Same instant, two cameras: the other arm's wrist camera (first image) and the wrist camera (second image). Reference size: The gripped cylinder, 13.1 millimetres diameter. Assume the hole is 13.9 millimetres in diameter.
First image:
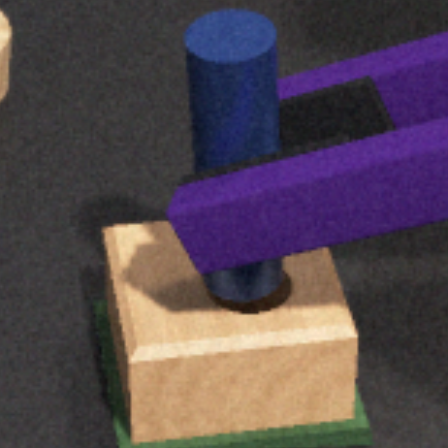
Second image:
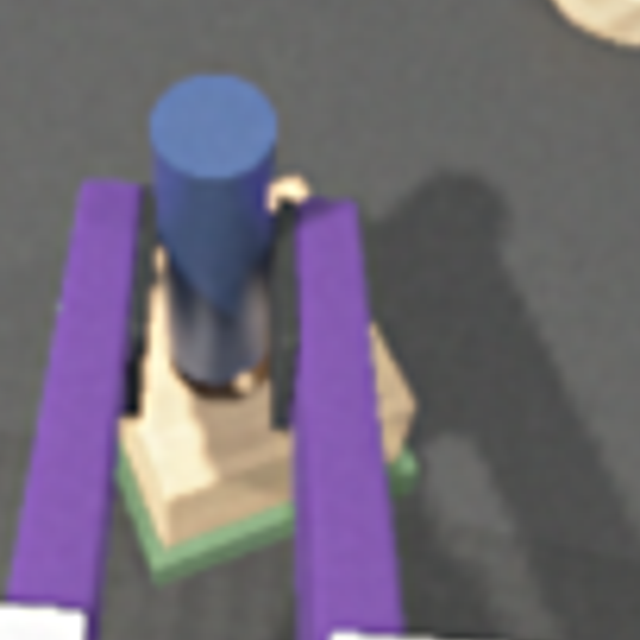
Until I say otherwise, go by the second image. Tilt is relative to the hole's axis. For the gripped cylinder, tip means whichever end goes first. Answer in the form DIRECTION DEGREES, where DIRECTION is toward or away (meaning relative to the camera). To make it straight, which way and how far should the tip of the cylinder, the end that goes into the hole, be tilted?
away 1.8
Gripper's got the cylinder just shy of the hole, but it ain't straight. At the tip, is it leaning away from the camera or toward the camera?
Toward
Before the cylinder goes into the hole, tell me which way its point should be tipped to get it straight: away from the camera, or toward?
Away
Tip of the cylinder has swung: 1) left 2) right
2
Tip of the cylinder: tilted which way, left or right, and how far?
3.1° to the right
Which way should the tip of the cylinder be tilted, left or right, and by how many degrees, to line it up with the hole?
Left, 3.1 degrees
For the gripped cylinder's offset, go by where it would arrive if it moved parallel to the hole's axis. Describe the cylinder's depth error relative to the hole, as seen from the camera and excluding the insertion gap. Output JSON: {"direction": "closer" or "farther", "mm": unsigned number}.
{"direction": "farther", "mm": 0.7}
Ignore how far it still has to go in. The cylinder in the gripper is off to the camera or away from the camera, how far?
Away from the camera, 0.7 mm.
